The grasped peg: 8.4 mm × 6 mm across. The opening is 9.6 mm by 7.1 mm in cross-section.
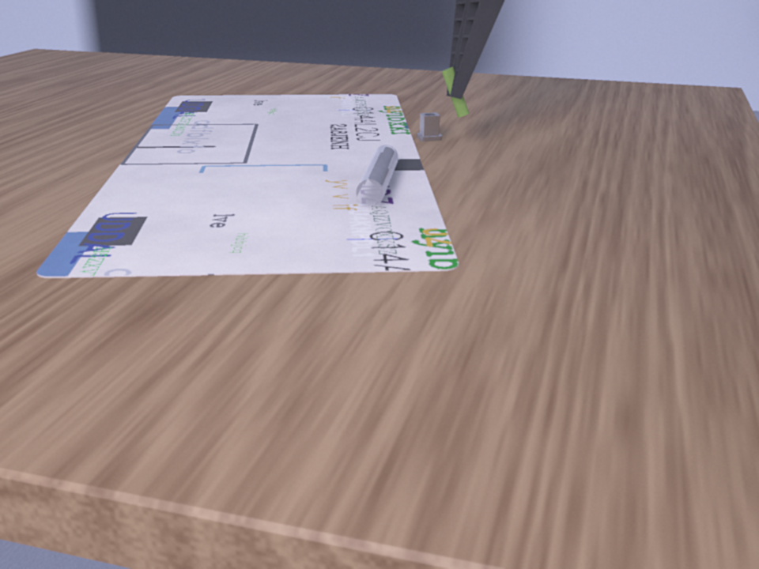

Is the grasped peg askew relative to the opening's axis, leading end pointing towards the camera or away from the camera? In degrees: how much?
Towards, 2 degrees
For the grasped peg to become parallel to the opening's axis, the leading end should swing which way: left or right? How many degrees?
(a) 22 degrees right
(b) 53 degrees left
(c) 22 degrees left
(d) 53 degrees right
c
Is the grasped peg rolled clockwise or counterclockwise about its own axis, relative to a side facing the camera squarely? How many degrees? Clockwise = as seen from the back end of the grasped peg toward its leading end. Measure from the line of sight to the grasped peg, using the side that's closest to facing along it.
Hard to tell from this view: probably between 4 degrees clockwise and 35 degrees counterclockwise. I'd look again from closer, or from another side.
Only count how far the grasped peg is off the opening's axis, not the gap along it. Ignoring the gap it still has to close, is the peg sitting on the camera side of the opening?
Yes
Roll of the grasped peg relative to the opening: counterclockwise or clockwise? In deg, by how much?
Unclear from this view: probably between 11 degrees clockwise and 28 degrees counterclockwise. I'd look again from closer, or from another side.
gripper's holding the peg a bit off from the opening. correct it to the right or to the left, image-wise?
to the left
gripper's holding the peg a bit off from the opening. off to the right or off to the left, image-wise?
to the right
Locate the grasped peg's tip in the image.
(463, 115)
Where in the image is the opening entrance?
(430, 114)
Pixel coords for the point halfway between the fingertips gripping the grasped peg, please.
(453, 97)
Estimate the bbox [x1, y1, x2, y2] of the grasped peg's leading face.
[458, 112, 469, 117]
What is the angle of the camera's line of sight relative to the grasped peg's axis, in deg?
79 degrees
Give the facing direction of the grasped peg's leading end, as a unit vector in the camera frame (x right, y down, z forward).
[0.36, 0.87, 0.33]
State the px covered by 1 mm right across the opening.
1.4
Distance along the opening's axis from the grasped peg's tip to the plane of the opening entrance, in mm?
7.9 mm
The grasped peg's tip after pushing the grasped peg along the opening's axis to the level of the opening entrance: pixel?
(463, 126)
